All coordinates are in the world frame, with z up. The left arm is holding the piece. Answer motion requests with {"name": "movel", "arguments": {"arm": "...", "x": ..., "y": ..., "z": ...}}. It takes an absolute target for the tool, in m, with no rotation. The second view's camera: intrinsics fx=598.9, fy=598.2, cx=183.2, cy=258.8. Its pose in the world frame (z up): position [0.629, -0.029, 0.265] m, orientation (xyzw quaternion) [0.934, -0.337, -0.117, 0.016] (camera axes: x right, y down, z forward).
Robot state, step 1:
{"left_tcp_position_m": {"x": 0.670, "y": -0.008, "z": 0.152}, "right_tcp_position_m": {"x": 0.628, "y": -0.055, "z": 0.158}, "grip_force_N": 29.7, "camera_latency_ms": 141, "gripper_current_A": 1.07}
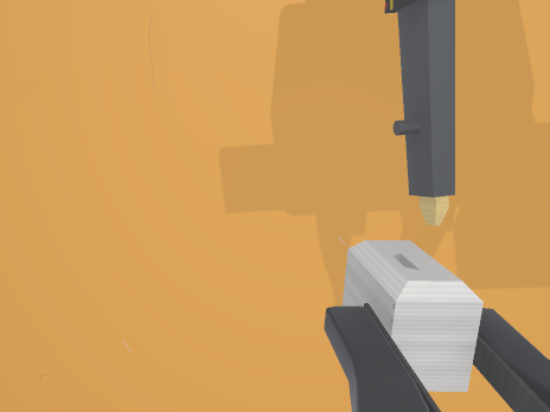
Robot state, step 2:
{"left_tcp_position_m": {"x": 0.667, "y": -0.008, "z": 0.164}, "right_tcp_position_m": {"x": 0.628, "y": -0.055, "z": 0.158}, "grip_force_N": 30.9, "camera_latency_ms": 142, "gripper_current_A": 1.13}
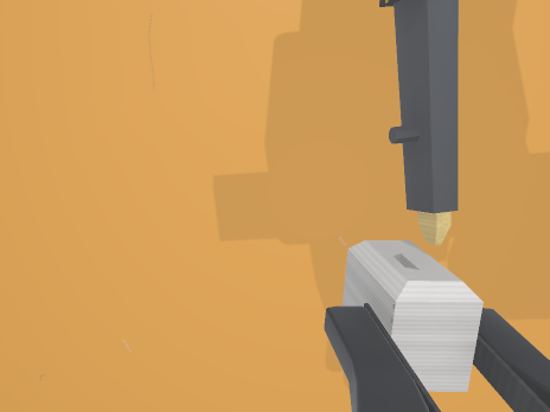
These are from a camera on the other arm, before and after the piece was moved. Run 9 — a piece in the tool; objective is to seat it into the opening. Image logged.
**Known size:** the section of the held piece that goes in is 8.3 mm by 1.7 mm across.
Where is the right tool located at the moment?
{"x": 0.628, "y": -0.055, "z": 0.158}
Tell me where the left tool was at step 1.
{"x": 0.670, "y": -0.008, "z": 0.152}
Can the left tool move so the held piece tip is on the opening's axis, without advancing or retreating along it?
{"name": "movel", "arguments": {"arm": "left", "x": 0.663, "y": -0.005, "z": 0.167}}
